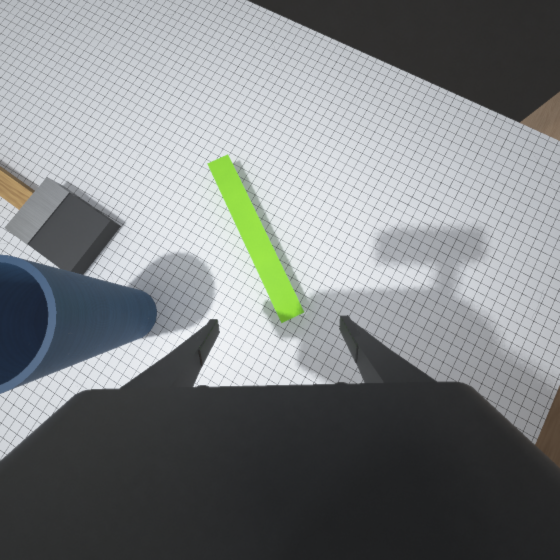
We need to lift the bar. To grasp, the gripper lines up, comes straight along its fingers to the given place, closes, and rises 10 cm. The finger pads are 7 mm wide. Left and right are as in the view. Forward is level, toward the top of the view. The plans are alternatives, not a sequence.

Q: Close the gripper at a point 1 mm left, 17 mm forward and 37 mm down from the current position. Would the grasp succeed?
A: No.

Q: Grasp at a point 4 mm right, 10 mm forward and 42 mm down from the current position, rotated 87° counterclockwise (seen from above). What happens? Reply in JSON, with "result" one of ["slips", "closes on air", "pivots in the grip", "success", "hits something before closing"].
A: {"result": "slips"}

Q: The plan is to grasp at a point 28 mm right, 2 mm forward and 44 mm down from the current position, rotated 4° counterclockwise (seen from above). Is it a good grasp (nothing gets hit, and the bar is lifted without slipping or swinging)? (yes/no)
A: no

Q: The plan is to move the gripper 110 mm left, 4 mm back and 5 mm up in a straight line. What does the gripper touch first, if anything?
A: The cup

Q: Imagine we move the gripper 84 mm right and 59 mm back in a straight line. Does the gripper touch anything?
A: No

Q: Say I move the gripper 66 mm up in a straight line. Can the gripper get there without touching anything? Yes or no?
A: Yes

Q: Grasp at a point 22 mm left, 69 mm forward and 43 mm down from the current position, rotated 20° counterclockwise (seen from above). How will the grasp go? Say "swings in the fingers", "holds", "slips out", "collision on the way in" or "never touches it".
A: holds

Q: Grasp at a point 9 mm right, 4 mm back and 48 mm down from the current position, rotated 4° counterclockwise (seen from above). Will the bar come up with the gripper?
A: No.

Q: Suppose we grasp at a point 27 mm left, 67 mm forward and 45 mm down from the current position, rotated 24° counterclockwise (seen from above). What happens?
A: It's held firmly, and lifts cleanly.

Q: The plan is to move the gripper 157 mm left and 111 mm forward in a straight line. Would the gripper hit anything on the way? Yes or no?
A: Yes

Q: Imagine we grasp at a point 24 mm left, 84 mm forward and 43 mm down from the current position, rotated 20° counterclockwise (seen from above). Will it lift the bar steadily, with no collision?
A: Yes.

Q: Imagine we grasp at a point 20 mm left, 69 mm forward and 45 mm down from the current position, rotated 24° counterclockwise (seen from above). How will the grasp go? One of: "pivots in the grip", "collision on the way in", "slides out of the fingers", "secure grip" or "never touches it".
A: secure grip
